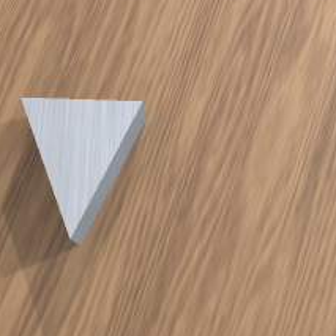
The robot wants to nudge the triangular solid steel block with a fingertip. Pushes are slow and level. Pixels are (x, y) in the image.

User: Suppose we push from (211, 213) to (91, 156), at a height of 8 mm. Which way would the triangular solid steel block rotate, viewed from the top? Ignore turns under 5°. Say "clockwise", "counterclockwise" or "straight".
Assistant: straight

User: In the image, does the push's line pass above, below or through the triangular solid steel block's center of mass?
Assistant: Through it

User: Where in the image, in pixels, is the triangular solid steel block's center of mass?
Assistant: (82, 151)
